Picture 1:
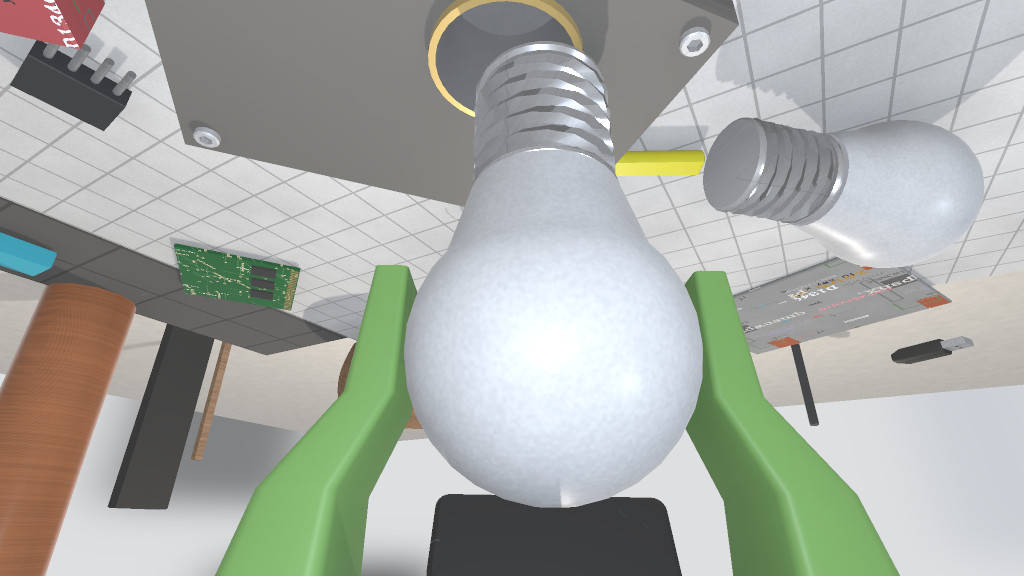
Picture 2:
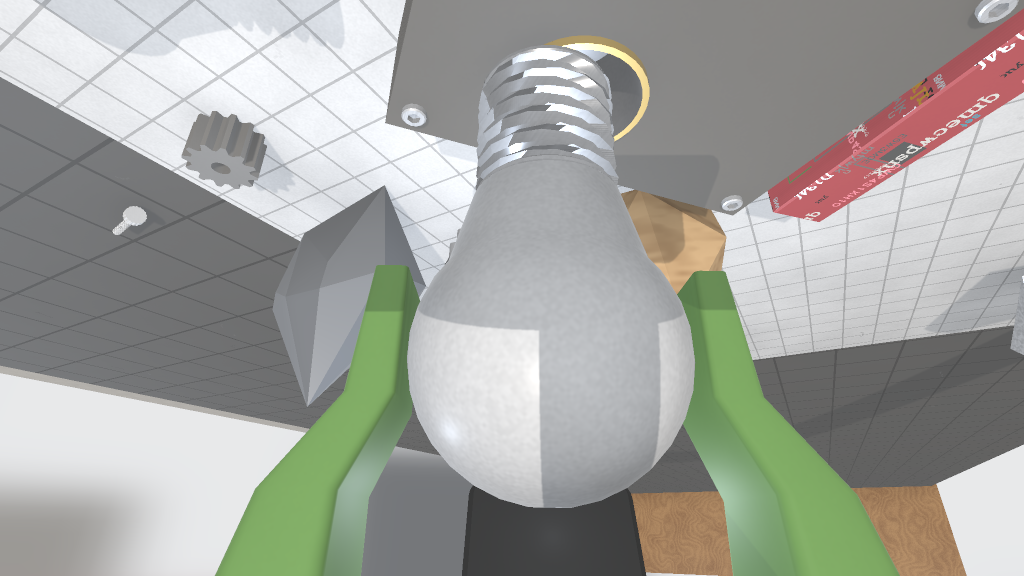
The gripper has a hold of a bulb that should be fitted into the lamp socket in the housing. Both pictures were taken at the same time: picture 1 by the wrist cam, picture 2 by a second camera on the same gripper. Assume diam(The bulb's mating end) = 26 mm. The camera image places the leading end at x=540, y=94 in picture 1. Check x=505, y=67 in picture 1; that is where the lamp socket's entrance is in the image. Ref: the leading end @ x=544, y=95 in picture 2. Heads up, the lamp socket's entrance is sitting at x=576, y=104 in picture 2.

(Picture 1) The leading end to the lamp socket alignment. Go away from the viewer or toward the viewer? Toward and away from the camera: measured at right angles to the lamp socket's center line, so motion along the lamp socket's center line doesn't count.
toward

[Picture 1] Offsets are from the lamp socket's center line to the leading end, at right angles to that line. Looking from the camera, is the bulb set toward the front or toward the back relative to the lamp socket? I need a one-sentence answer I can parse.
It is set toward the back.

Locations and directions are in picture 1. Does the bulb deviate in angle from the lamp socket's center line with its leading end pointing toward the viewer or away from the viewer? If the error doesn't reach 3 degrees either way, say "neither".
neither

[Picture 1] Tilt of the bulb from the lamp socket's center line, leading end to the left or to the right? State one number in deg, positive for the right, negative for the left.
-1

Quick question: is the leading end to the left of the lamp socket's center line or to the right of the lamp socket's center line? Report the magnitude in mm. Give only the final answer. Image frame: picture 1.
right, 6.8 mm

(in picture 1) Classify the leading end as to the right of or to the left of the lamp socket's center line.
right
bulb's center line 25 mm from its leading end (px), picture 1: x=544, y=197
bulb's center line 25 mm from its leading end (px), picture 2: x=546, y=202
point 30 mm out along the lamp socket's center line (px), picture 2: x=584, y=227
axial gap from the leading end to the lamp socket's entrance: 2.3 mm
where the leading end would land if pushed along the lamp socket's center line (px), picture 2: x=544, y=87
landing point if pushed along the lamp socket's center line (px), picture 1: x=540, y=86

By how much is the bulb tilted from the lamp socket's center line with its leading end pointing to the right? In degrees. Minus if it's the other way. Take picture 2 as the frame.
1

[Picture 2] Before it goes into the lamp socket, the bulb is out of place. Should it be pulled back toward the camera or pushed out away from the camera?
Pushed out

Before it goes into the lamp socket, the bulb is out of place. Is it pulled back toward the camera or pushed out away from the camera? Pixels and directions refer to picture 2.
Pulled back

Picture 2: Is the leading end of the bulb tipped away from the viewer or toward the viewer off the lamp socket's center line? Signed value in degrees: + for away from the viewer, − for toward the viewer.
-1

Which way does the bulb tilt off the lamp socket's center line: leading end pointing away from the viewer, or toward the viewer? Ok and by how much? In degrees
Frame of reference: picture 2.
toward, 1 degree
